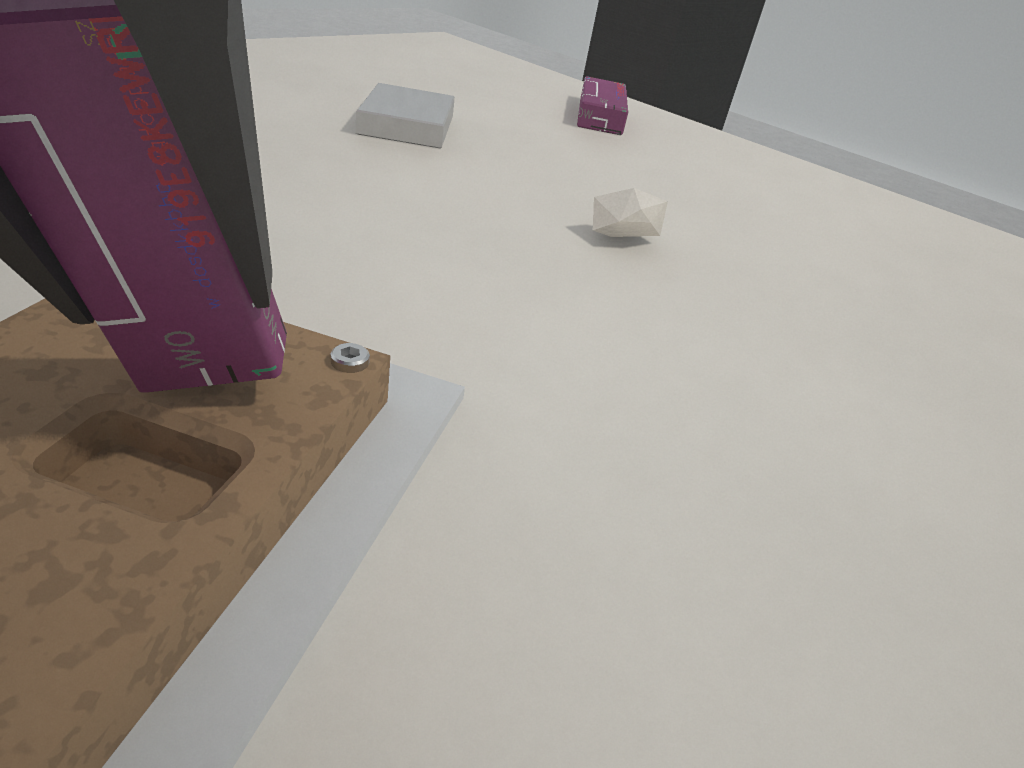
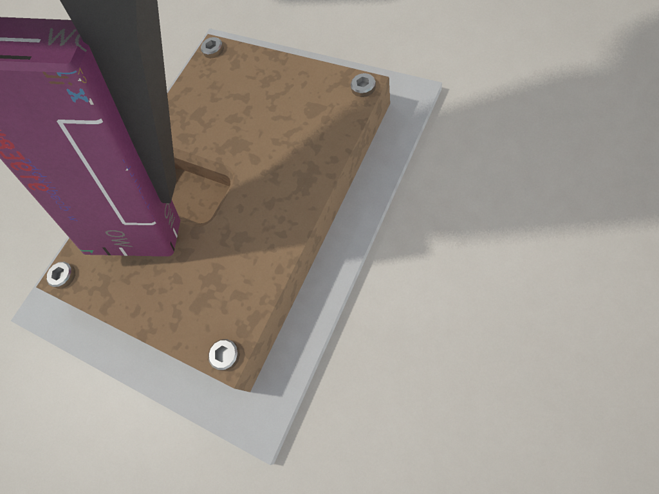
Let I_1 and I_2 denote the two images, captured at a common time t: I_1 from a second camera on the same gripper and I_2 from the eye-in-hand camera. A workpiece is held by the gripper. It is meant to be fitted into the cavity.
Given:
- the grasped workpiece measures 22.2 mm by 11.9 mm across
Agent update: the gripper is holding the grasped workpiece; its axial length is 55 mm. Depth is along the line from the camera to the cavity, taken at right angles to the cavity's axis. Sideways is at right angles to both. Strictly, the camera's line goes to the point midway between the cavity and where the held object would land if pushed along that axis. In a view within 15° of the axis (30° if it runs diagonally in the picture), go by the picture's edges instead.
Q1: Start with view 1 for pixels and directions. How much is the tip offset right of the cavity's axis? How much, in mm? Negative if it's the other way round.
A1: 12.7
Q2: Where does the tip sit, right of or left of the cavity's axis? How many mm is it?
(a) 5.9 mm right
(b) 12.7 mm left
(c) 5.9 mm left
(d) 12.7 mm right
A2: d
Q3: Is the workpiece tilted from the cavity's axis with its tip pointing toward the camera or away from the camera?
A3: away
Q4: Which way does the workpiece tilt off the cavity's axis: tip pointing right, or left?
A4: right
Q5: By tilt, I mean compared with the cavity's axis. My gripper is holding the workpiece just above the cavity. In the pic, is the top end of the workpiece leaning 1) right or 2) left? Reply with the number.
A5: 2
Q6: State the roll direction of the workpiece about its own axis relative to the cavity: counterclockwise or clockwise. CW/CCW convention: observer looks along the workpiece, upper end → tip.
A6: counterclockwise
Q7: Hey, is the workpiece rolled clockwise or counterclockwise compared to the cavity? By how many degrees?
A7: 25 degrees counterclockwise
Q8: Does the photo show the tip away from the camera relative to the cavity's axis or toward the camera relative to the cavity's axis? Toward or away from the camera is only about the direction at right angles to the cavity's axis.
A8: away
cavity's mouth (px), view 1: [138, 451]
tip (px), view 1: [216, 363]
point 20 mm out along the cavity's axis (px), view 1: [113, 337]
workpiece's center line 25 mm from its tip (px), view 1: [155, 233]
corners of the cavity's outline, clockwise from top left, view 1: [17, 457], [102, 396], [249, 446], [180, 517]
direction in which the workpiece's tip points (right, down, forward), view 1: [0.02, 0.69, 0.72]
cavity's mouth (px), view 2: [179, 184]
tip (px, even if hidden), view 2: [133, 236]
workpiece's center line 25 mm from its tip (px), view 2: [92, 172]
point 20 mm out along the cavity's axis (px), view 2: [138, 140]
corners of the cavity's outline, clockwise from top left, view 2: [156, 148], [232, 174], [203, 223], [127, 193]
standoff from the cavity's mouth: 4.2 mm
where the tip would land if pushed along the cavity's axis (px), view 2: [142, 243]
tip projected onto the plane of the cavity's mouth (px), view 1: [219, 383]
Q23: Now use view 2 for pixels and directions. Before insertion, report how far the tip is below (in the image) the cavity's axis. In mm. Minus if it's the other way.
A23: 18.0
